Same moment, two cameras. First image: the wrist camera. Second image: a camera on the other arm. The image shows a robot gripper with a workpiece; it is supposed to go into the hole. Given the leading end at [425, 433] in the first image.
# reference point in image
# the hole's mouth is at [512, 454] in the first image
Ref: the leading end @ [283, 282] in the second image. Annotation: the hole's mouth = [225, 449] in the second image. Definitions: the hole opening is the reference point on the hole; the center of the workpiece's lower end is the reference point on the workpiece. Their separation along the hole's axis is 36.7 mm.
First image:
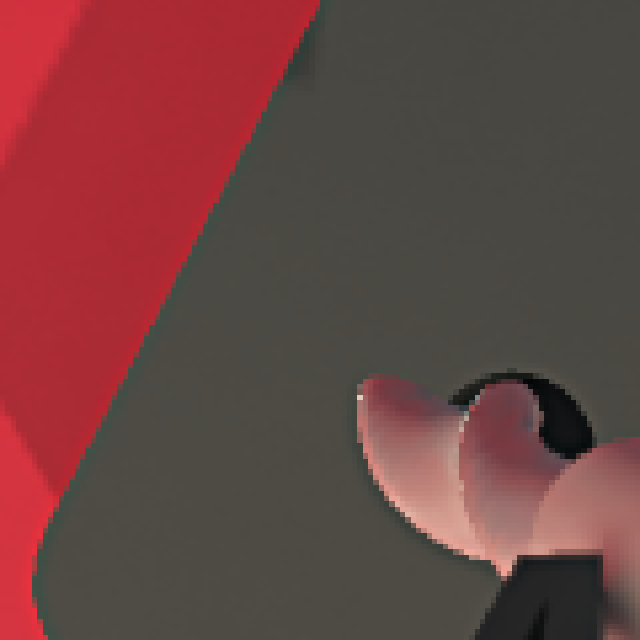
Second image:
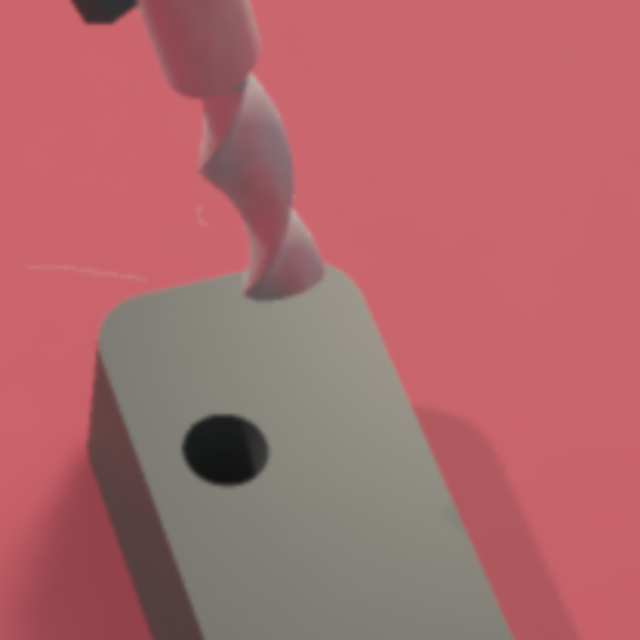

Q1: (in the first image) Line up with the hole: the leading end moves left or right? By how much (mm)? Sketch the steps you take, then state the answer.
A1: Leading end at [425, 433], hole at [512, 454]
Gap along the axis ≈ 36.7 mm
Pushed straight in, it lands at [478, 435]
Its miss has a component of 33.4 px left
Scale that way ≈ 12.73 px/mm
Offset = 33.4 / 12.73 = 2.6 mm
=> 2.6 mm right
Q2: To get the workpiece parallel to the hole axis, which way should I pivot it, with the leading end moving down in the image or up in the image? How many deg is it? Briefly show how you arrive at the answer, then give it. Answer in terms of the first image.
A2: Leading end at [425, 433]
30 mm back along its center line: [545, 496]
If it were straight, that would be at [365, 431]
The difference has a component of 65.3 px down in the image
At about 17.76 px/mm, that's 65.3 / 17.76 = 3.7 mm
Its tail end leans asin(3.7 / 30) = 7° that way, so its leading end points up in the image
=> 7 degrees down
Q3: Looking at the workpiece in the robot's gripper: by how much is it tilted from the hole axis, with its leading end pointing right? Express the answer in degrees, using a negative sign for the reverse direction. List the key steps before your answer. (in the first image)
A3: Leading end at [425, 433]
30 mm back along its center line: [545, 496]
If it were straight, that would be at [365, 431]
The difference has a component of 176.8 px right
At about 17.85 px/mm, that's 176.8 / 17.85 = 9.9 mm
Its tail end leans asin(9.9 / 30) = 19° that way, so its leading end points left
=> -19
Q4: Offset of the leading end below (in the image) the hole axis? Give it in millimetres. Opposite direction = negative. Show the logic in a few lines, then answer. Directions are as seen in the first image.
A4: Leading end at [425, 433], hole at [512, 454]
Gap along the axis ≈ 36.7 mm
Pushed straight in, it lands at [478, 435]
Its miss has a component of 19.8 px up in the image
Scale that way ≈ 12.68 px/mm
Offset = 19.8 / 12.68 = 1.6 mm
=> -1.6
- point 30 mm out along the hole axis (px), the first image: [475, 456]
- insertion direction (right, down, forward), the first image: [-0.04, 0.01, 1.00]
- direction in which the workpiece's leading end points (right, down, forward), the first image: [-0.37, -0.12, 0.92]
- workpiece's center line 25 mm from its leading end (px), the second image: [248, 173]
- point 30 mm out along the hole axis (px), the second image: [254, 319]
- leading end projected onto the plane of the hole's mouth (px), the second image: [245, 446]
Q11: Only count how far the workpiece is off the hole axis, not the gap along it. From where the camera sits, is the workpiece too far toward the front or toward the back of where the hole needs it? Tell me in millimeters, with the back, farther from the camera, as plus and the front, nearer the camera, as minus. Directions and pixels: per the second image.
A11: +1.3 mm
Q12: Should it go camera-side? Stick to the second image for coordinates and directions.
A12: Yes.
